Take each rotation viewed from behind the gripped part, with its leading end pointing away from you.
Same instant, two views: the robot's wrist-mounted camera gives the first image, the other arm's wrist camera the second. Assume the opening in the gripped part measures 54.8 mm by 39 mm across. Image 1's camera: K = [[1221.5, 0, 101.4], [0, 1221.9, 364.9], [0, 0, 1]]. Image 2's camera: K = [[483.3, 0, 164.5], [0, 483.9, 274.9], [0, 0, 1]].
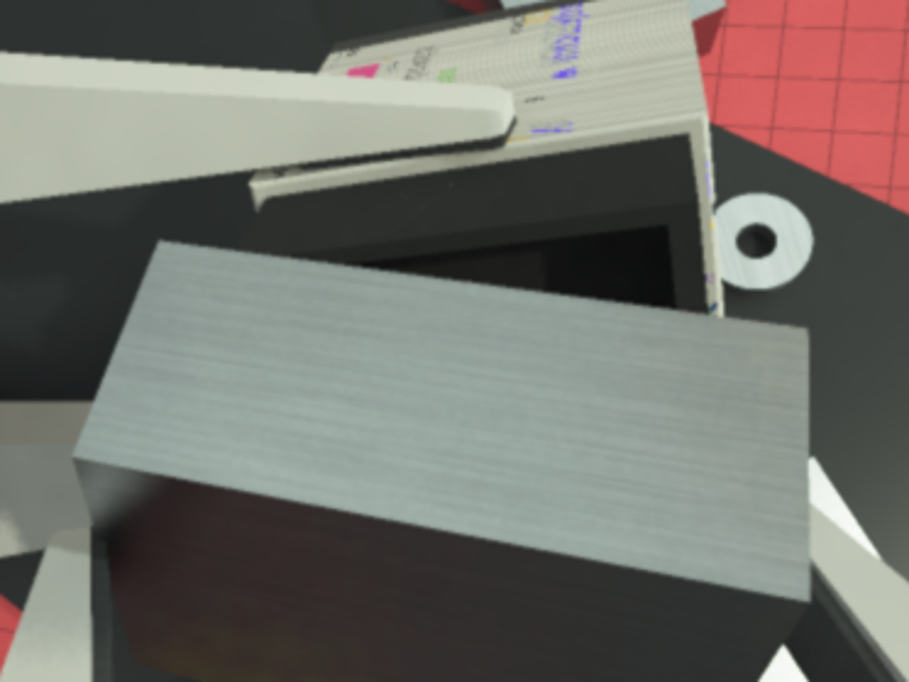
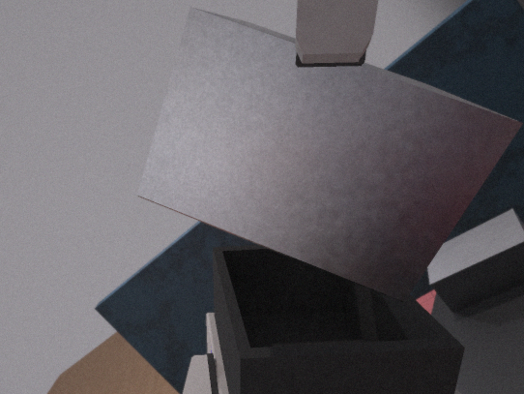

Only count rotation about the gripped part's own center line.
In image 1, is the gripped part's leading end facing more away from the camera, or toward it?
away

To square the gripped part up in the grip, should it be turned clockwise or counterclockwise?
clockwise
